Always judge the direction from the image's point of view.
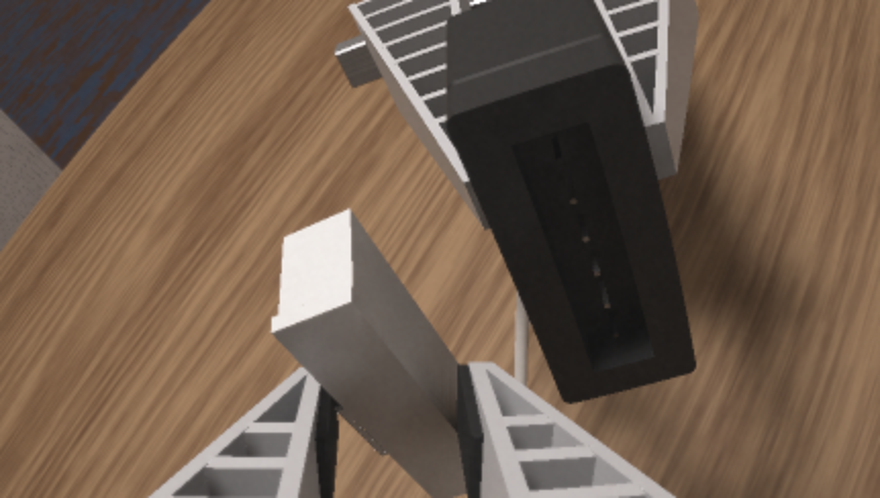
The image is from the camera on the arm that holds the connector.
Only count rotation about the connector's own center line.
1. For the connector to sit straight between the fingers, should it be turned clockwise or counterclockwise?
Clockwise
